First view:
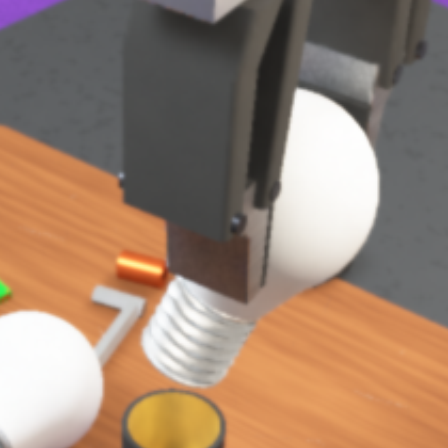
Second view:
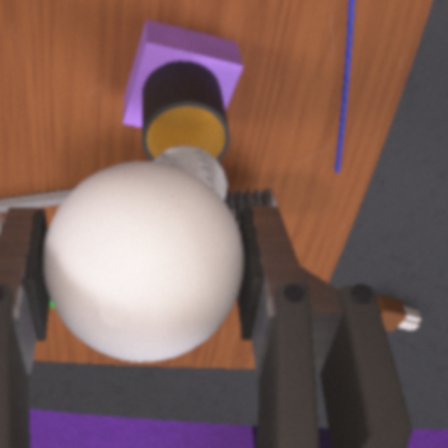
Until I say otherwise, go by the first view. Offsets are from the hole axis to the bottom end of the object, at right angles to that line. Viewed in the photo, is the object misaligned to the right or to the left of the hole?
Right
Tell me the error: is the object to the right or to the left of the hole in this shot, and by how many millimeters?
To the right, 1.3 millimeters
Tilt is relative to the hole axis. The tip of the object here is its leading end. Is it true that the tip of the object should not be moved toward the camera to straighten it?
Yes
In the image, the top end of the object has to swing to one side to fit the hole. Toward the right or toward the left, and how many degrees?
Toward the left, 24°
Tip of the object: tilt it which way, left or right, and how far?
24° to the right
